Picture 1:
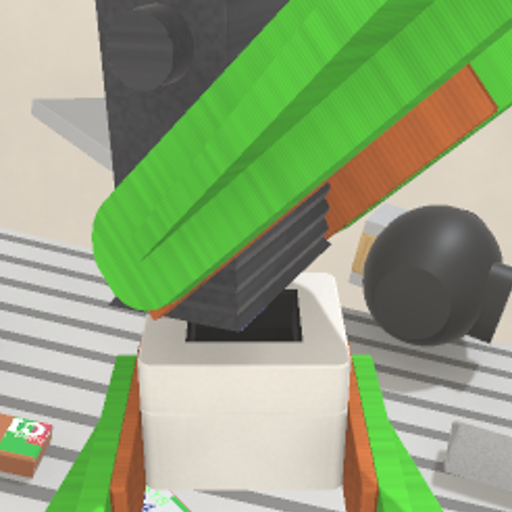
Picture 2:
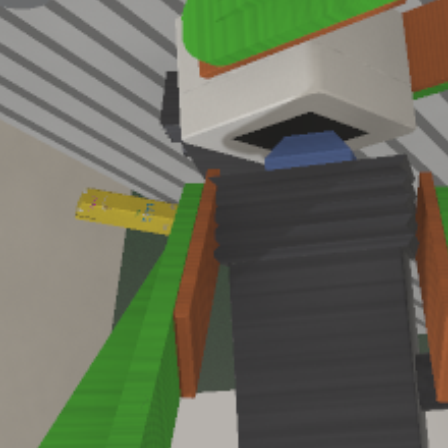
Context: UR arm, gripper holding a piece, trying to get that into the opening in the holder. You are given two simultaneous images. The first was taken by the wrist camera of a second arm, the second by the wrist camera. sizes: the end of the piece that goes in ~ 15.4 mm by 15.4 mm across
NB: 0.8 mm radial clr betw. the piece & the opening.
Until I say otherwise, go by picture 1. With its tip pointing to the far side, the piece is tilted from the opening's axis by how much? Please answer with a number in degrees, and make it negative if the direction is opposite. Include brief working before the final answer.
If it were straight, the piece would be seen about 61° from end-on
It's seen about 64° from end-on
Its tail end leans 64 - 61 = 3° to the far side, so its tip points to the near side
Answer: -3
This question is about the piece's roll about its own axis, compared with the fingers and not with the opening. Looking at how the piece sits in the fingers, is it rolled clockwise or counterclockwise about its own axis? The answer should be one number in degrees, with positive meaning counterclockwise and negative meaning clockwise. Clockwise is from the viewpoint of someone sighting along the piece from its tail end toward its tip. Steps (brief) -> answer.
Across its tip, its midline runs from (205, 309) to (253, 319)
Square in the fingers, that would run from (208, 308) to (251, 321)
So it's rolled about 10° counterclockwise
Answer: 10
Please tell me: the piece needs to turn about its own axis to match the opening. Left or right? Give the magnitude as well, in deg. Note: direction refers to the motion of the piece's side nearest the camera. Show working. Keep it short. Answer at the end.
Across its tip, its midline runs from (205, 309) to (253, 319)
Matched to the opening, that would run from (202, 315) to (256, 313)
So it's rolled about 26° left
Answer: right, 26°
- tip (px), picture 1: (229, 314)
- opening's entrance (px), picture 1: (244, 314)
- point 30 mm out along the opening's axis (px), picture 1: (244, 134)
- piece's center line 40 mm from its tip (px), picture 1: (217, 61)
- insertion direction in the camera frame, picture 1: [0.00, 0.86, 0.51]
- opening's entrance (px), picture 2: (301, 135)
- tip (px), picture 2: (313, 139)
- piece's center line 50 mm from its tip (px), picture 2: (335, 419)
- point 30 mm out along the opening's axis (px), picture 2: (316, 299)
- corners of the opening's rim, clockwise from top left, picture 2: (235, 138), (309, 113), (365, 133), (294, 155)
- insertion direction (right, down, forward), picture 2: [-0.09, -0.96, 0.27]
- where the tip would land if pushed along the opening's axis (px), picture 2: (313, 137)
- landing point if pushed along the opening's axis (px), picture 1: (229, 316)
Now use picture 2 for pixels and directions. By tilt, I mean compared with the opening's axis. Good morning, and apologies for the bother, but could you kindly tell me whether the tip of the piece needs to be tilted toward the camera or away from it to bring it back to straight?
Away
